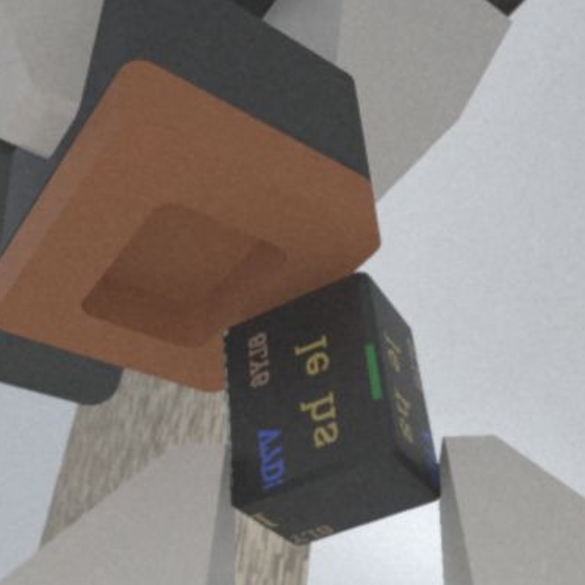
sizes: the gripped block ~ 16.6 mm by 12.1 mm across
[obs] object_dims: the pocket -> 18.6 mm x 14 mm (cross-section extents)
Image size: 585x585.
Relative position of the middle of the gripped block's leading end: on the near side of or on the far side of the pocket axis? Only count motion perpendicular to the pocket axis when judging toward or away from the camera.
far side

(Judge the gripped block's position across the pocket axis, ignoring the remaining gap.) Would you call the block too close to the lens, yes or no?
No

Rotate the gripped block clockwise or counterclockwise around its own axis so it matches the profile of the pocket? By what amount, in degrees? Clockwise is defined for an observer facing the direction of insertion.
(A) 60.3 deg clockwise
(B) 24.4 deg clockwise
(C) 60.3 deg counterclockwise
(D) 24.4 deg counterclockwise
D

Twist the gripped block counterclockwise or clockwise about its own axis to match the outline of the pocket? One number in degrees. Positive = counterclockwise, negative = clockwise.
24.4

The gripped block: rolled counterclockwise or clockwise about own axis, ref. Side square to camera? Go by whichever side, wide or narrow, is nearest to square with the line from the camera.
counterclockwise

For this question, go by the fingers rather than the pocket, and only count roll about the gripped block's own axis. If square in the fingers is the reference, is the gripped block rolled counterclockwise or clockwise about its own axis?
counterclockwise

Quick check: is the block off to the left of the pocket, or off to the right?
It's off to the right.

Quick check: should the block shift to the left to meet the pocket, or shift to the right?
It should shift to the left.

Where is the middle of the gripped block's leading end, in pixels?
(318, 328)

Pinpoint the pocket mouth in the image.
(182, 283)

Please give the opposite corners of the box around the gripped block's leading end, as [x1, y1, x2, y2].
[226, 269, 406, 378]

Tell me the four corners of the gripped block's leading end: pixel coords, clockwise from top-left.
(226, 328), (360, 269), (406, 327), (281, 378)

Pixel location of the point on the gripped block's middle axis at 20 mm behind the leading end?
(339, 499)

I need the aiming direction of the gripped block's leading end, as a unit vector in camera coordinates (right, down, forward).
[-0.12, -0.84, 0.53]

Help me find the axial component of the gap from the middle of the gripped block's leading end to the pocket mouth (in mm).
2.3 mm

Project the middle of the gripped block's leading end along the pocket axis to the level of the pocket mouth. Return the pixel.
(316, 310)

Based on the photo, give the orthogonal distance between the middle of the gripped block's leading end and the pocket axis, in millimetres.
14.3 mm
